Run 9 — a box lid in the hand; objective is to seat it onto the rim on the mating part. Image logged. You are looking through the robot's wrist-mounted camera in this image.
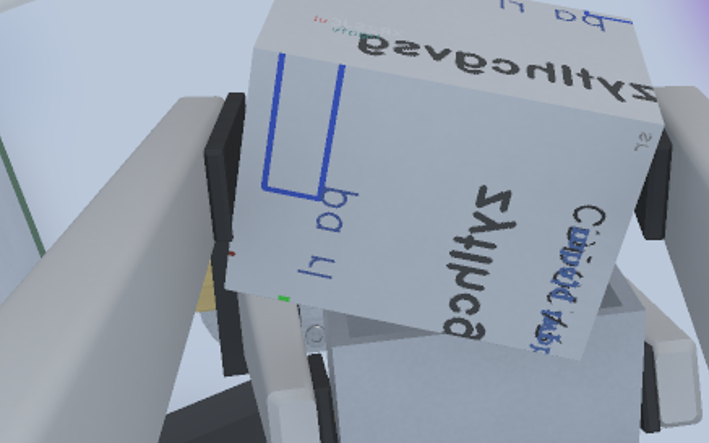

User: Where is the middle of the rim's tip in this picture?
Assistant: (469, 276)

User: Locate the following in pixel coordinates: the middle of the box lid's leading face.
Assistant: (406, 258)

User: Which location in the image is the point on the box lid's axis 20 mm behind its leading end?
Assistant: (437, 122)

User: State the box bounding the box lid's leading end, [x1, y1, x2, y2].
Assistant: [224, 172, 579, 363]

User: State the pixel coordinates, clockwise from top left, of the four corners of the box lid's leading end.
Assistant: (264, 172), (563, 230), (579, 363), (224, 290)

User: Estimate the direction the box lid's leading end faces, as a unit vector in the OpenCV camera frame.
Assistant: [-0.13, 0.86, 0.49]

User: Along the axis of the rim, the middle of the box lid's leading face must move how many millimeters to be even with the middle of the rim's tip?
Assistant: 7 mm

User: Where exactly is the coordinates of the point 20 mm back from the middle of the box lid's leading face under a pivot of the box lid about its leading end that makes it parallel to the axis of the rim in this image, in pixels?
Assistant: (398, 113)

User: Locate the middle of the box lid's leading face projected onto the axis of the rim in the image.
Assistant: (468, 234)

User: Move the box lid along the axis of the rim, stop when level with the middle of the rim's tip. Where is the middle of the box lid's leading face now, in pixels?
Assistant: (409, 302)

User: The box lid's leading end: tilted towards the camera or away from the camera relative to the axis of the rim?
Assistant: Away

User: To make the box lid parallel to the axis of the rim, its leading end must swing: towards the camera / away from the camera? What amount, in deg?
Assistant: 5° towards

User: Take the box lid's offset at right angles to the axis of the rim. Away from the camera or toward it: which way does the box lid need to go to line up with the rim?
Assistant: away

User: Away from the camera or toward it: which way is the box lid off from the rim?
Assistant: toward

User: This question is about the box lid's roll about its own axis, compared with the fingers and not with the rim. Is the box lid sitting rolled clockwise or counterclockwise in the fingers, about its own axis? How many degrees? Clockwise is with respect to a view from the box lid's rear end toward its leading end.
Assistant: 3° clockwise

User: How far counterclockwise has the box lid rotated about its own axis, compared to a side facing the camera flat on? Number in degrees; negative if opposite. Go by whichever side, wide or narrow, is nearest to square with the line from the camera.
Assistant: 4

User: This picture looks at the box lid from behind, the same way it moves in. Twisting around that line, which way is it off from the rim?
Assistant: Clockwise.

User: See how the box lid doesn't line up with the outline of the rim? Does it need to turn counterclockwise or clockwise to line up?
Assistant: counterclockwise
